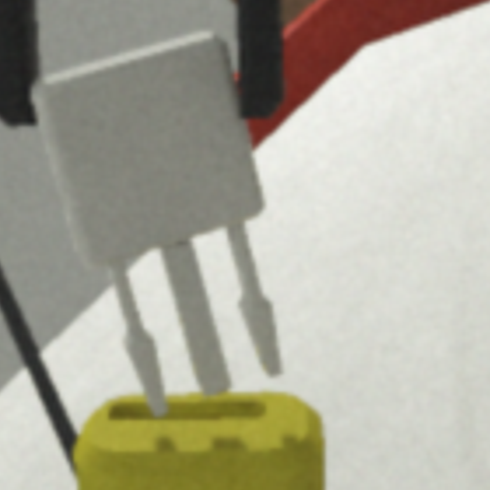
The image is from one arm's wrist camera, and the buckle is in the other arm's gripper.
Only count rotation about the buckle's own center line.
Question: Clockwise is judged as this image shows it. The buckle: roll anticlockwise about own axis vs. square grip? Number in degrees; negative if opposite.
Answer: 16
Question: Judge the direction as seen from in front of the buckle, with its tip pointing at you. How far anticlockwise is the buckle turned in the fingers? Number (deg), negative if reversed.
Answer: -16
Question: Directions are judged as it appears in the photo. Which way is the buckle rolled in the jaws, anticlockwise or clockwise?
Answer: anticlockwise
